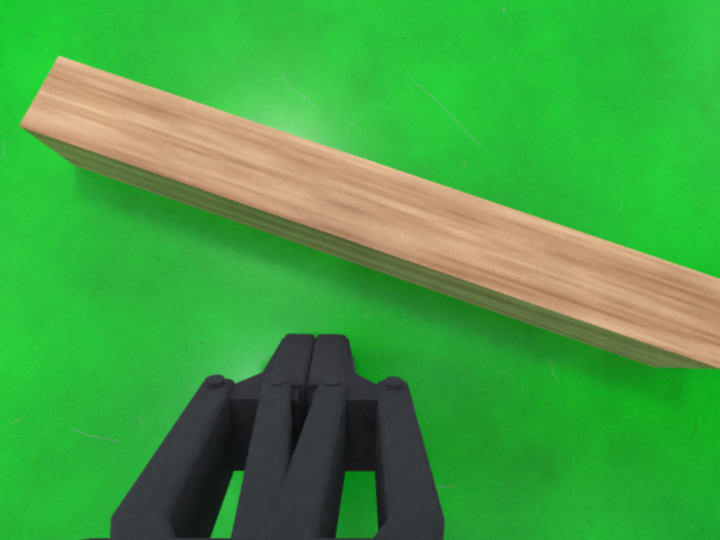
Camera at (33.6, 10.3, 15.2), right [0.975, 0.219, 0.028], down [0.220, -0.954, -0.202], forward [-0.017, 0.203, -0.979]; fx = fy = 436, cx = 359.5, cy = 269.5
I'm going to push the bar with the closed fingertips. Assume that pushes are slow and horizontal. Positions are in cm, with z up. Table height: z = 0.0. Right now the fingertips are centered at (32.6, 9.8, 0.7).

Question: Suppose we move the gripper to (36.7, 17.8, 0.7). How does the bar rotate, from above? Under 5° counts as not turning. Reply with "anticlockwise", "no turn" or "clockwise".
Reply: anticlockwise

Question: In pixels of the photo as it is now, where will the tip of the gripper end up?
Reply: (480, 169)
